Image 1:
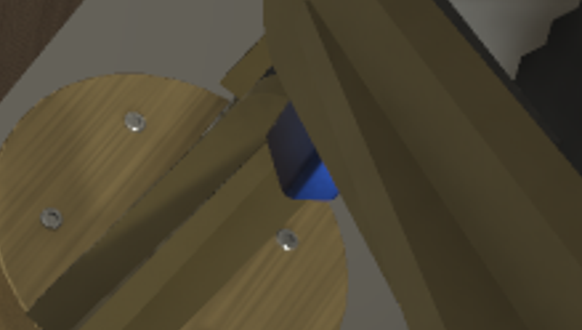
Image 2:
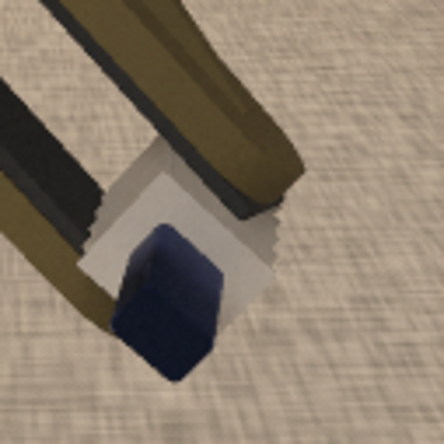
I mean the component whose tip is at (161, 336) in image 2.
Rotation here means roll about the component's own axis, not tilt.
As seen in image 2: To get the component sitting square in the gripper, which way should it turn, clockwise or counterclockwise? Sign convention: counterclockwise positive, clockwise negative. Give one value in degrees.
-1
